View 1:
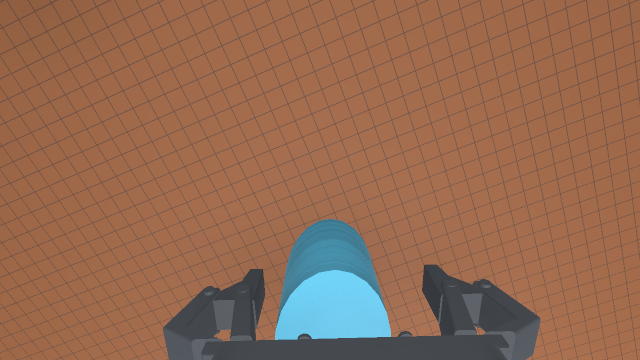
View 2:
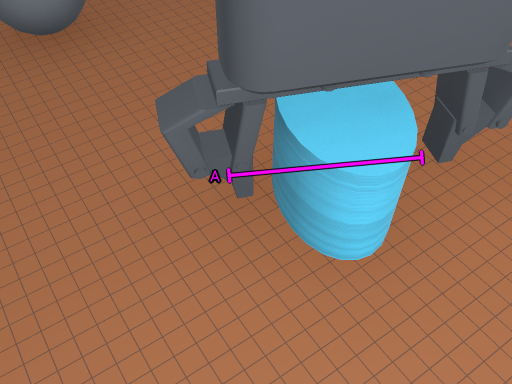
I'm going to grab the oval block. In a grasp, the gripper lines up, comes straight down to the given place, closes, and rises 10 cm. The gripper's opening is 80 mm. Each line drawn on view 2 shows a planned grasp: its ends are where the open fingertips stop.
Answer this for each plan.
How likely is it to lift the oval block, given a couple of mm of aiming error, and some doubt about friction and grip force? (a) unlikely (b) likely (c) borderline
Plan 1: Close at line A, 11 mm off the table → b
